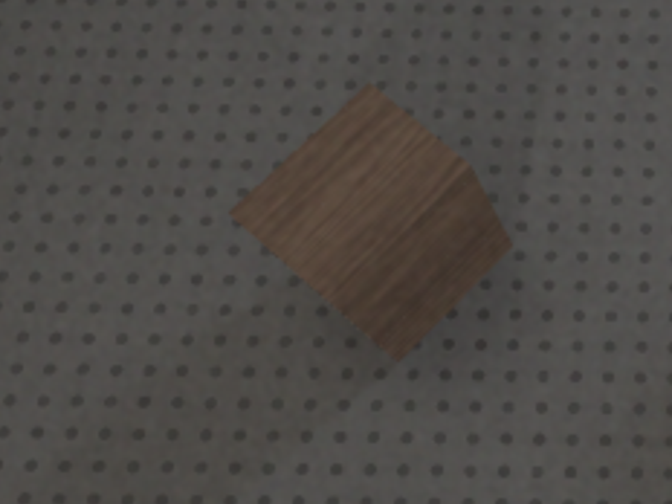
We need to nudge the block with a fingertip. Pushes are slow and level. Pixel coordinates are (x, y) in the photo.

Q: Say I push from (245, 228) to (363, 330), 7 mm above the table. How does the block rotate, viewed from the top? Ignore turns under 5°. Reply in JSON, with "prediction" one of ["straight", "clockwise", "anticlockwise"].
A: {"prediction": "anticlockwise"}
